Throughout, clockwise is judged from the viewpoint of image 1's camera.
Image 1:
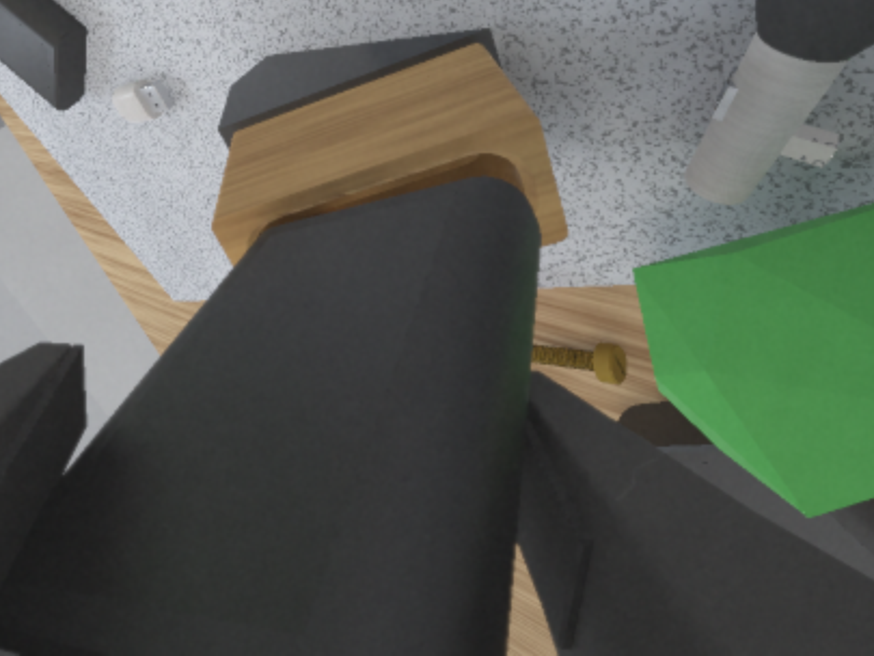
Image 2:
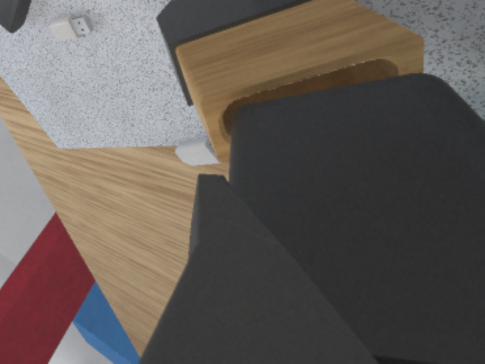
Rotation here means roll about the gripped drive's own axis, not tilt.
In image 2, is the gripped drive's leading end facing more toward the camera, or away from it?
Away
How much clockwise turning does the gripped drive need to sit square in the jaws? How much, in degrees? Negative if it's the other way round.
30
